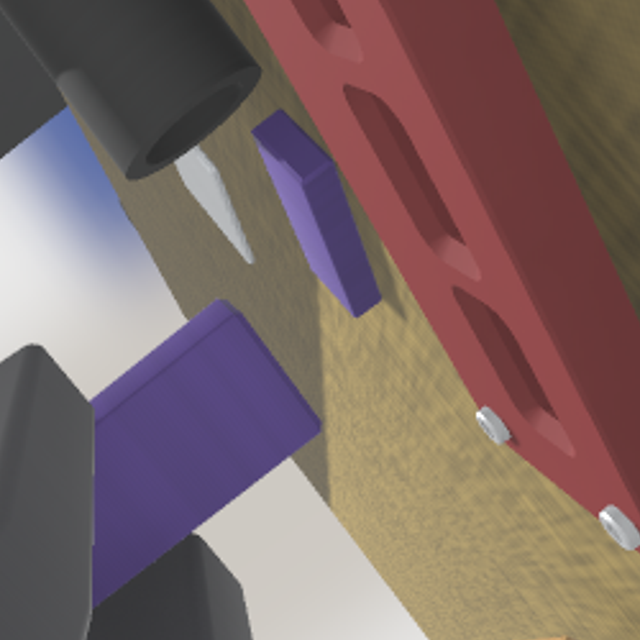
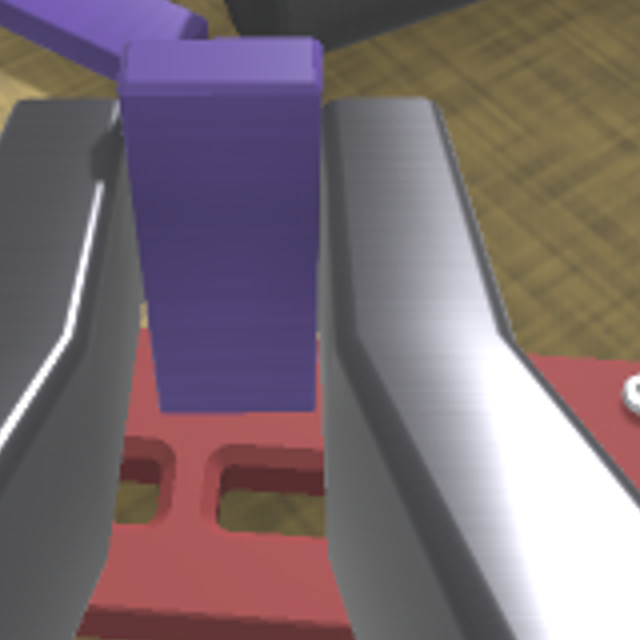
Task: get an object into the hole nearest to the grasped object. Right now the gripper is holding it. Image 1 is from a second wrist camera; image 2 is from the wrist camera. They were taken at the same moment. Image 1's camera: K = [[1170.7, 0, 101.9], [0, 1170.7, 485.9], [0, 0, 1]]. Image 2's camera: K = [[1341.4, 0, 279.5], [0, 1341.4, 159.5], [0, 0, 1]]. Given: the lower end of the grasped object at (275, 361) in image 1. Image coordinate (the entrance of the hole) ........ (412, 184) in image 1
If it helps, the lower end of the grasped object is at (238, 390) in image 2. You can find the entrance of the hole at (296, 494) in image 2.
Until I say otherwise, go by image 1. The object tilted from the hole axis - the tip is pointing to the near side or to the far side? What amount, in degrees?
0 degrees

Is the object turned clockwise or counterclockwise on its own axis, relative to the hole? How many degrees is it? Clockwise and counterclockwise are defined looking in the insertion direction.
Counterclockwise, 4 degrees

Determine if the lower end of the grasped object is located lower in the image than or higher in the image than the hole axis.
Lower

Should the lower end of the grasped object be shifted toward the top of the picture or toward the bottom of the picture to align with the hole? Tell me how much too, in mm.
Up, 5.7 mm

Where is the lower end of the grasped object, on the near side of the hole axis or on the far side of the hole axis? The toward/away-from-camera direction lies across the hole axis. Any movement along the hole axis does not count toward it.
Far side

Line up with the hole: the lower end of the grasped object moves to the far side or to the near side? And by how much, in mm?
Near side, 3.2 mm

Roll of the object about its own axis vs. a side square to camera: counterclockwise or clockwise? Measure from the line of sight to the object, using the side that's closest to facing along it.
Clockwise

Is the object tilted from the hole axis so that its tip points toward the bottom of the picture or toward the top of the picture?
Up

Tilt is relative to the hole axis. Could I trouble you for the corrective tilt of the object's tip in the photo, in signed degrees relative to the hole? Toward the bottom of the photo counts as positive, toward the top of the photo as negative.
+2°
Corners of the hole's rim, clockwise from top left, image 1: (349, 96), (390, 113), (473, 270), (431, 245)
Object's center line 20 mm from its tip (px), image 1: (113, 488)
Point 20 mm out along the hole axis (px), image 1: (236, 316)
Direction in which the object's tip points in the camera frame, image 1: [0.78, -0.61, -0.11]
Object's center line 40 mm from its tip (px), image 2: (222, 107)
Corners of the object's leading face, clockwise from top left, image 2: (169, 370), (308, 369), (309, 410), (166, 411)
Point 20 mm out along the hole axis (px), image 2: (302, 392)
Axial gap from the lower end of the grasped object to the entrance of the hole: 19.4 mm
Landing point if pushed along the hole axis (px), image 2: (238, 489)
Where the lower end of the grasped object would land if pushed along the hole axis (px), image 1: (440, 238)
